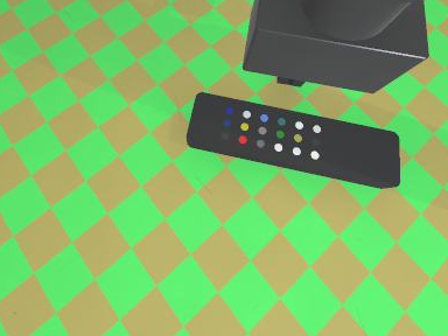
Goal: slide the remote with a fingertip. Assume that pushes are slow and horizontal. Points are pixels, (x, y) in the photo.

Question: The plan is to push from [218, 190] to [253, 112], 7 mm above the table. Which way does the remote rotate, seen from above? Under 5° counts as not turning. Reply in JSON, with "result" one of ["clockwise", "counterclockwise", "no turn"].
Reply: {"result": "clockwise"}
